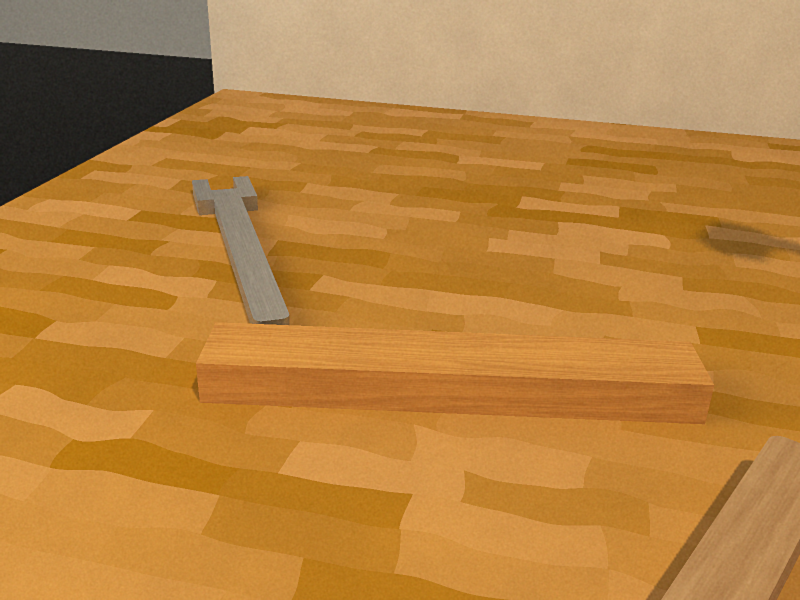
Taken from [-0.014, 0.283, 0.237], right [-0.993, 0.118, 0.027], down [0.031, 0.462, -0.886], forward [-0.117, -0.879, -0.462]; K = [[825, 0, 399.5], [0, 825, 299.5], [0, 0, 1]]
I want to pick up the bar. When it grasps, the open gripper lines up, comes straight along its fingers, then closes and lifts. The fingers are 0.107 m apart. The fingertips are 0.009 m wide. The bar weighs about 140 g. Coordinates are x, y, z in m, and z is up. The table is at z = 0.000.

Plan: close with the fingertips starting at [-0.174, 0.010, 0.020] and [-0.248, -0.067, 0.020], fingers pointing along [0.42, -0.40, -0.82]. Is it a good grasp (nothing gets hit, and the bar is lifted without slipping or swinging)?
No
